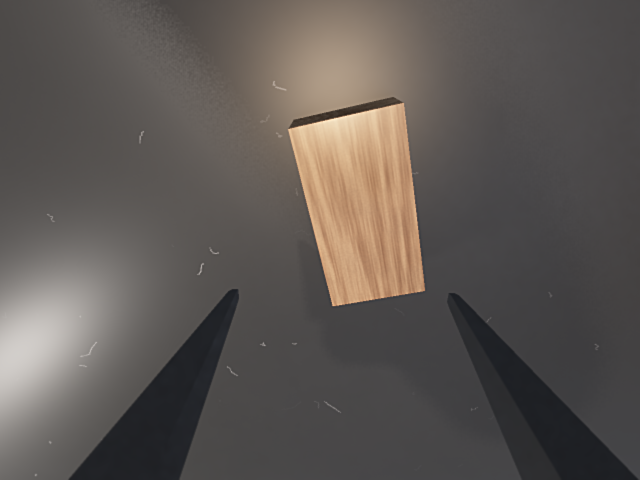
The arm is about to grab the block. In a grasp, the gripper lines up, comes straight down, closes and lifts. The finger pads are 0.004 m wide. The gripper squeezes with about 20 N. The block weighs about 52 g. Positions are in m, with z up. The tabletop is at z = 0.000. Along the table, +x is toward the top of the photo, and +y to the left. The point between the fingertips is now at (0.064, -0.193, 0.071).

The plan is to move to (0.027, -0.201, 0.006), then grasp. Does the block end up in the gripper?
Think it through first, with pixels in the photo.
Open fingertips: (289, 280) and (415, 282)
Their height above the table: 0.006 m
Way in: clear.
The fingers overlap it by 0.018 m from their tips.
They meet a corner or a slope.
That's too steep for friction to hold.
Answer: No
